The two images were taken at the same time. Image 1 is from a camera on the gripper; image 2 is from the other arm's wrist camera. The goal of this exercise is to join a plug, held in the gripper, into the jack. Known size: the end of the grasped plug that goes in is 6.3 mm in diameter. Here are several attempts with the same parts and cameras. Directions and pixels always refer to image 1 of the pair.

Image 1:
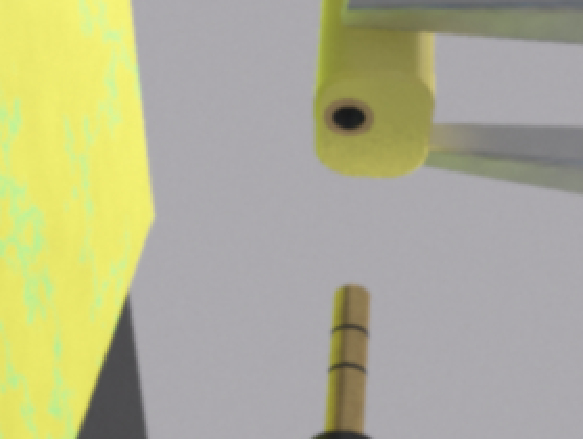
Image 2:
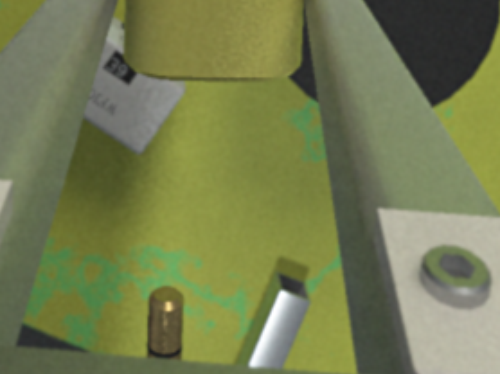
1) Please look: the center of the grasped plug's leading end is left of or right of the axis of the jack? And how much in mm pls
Right, 2.1 mm

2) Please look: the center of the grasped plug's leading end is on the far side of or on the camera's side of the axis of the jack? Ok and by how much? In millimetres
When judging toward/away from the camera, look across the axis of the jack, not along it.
Camera's side, 2.5 mm
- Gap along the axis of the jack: 44.6 mm

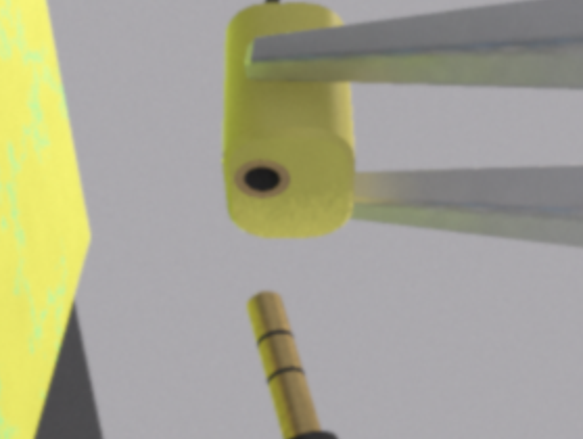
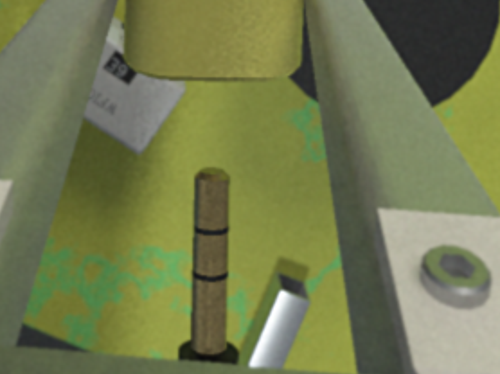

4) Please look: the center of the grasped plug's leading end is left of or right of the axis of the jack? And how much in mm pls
Right, 0.1 mm

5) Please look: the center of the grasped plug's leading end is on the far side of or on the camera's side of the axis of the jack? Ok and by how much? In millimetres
Far side, 5.0 mm
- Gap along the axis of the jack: 22.9 mm

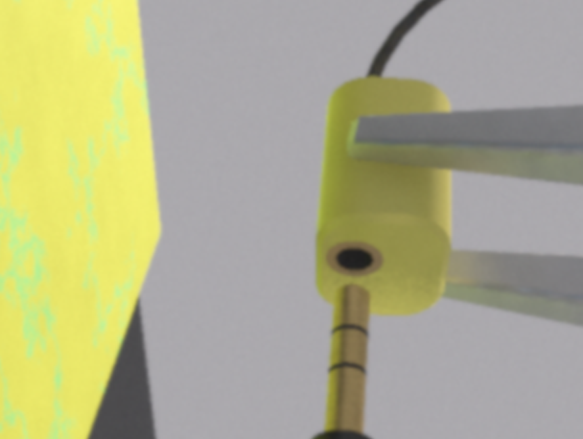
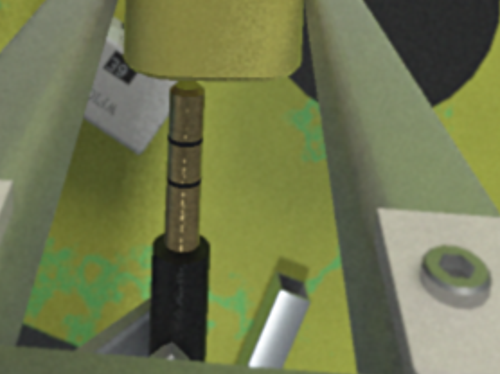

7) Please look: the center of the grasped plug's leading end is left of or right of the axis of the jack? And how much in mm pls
0.0 mm

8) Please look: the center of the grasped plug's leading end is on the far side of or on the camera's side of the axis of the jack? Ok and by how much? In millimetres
0.0 mm
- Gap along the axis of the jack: 7.0 mm

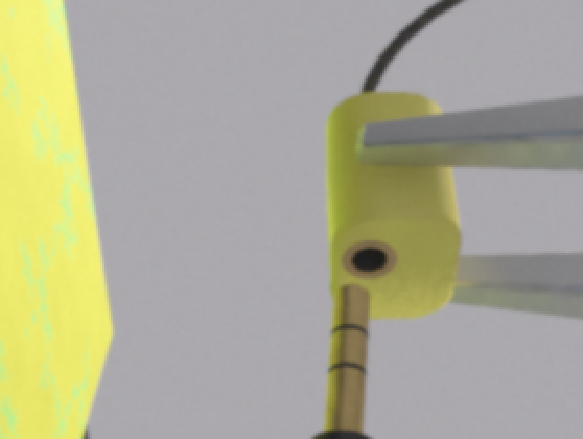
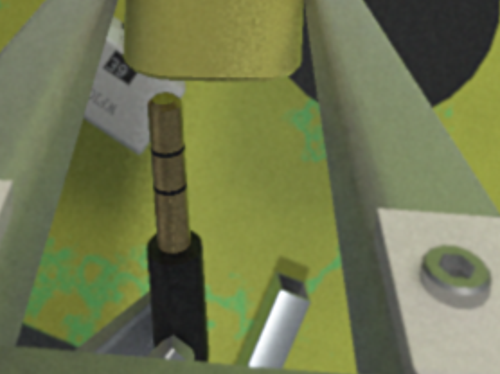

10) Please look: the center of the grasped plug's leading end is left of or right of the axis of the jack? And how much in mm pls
Left, 3.4 mm

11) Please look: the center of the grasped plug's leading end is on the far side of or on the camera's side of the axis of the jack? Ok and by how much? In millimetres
Camera's side, 4.2 mm
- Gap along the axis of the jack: 11.1 mm

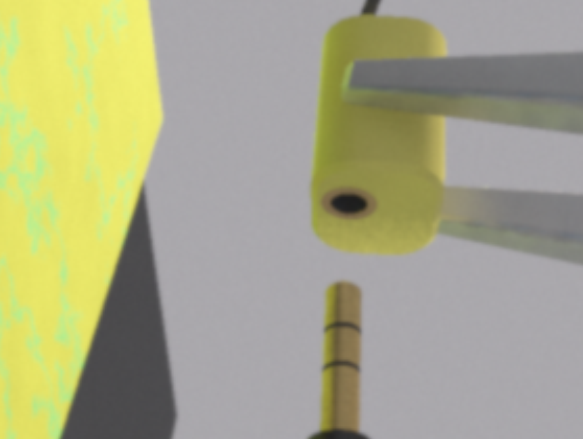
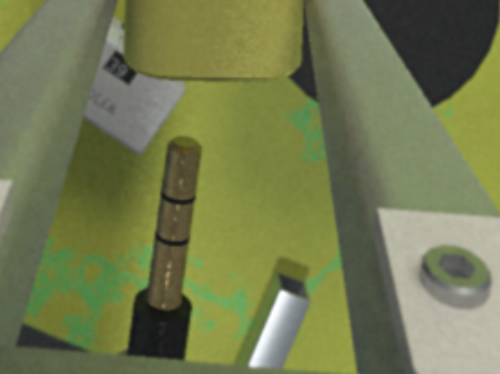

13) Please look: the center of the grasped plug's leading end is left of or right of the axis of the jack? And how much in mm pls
0.0 mm

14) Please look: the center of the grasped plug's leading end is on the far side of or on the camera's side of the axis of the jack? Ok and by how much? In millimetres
0.0 mm
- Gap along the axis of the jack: 17.4 mm

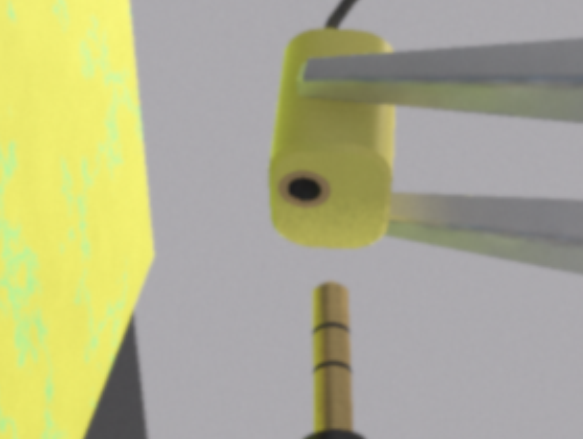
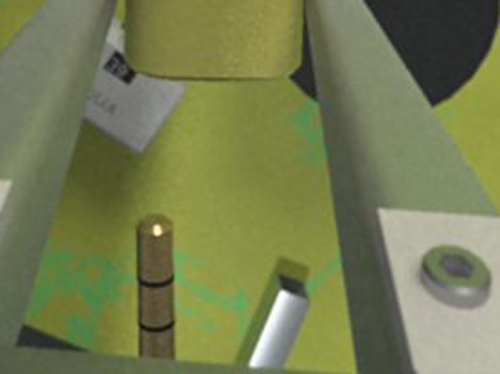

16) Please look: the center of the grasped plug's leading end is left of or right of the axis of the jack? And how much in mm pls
Right, 6.3 mm

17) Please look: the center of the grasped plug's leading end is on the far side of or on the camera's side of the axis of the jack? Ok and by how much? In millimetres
Camera's side, 5.6 mm
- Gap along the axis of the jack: 28.2 mm
